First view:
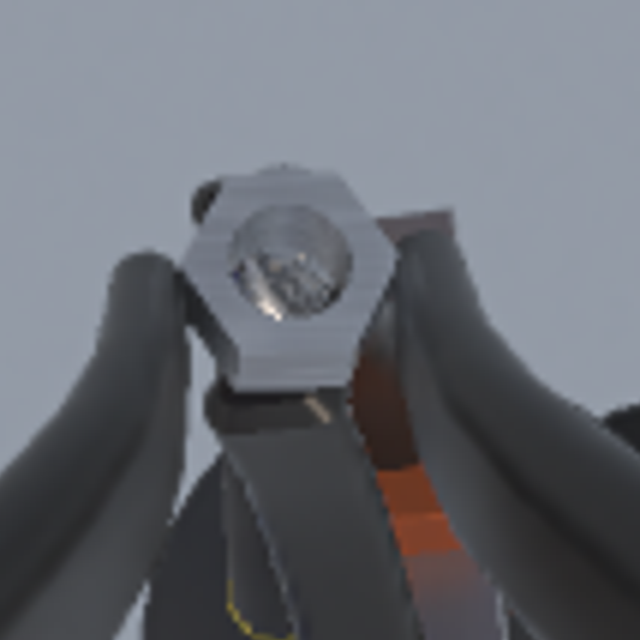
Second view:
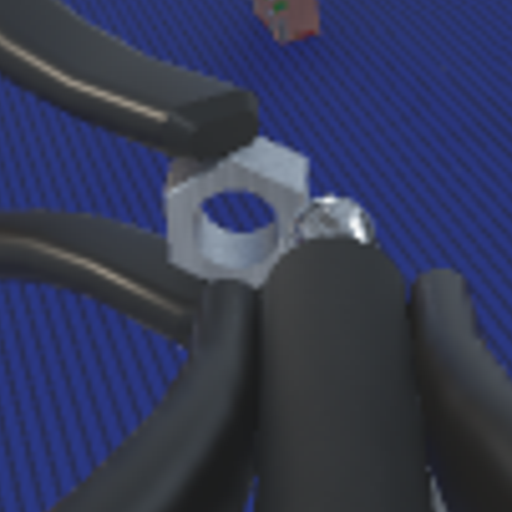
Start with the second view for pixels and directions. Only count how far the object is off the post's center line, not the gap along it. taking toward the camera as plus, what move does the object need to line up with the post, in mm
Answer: +1.4 mm
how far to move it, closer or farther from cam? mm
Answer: closer, 1.4 mm
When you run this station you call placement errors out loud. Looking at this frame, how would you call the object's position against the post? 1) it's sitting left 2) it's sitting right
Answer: 1
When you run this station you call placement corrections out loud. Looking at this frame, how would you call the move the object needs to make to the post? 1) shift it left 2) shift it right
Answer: 2
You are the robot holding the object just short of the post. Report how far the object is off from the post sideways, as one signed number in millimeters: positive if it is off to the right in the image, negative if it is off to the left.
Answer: -8.5 mm
